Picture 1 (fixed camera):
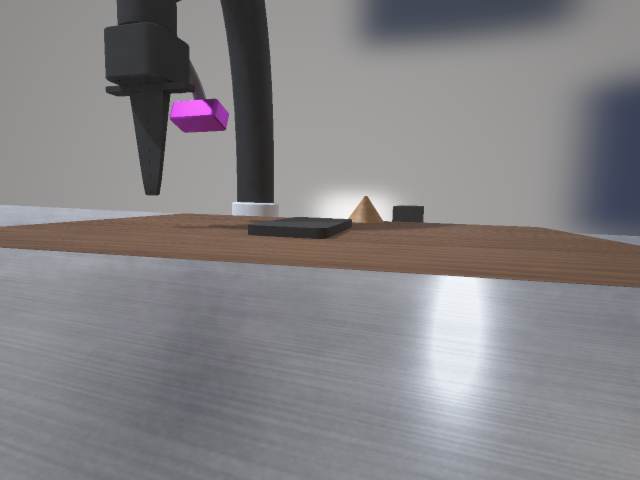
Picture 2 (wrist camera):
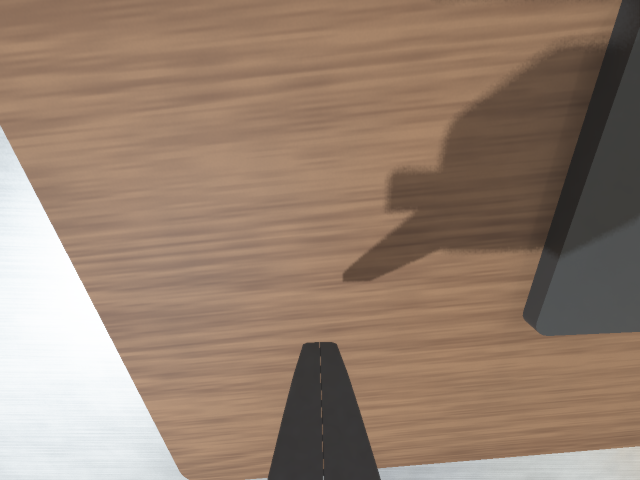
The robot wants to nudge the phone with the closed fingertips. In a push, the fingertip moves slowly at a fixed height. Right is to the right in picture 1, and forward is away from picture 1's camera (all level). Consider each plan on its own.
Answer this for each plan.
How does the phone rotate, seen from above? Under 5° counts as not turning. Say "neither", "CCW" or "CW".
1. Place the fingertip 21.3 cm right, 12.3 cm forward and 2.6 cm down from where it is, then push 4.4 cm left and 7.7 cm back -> neither
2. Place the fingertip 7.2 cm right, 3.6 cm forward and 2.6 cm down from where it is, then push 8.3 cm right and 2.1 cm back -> neither
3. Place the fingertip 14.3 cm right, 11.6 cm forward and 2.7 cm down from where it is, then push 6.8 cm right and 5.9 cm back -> CW
